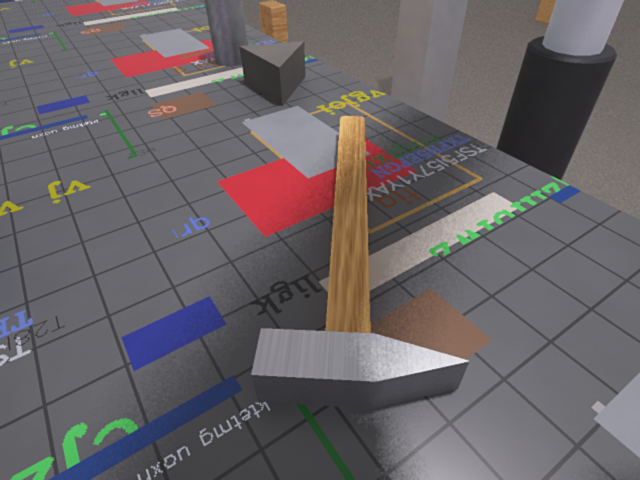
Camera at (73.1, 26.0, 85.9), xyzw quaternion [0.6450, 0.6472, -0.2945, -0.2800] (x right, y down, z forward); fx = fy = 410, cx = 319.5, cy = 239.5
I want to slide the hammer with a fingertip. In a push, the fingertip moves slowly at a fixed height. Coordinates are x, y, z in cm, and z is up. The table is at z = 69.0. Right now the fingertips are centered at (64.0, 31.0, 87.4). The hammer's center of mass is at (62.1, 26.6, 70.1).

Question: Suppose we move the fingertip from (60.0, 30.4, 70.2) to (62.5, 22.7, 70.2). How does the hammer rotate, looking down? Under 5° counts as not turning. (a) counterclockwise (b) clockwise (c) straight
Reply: a
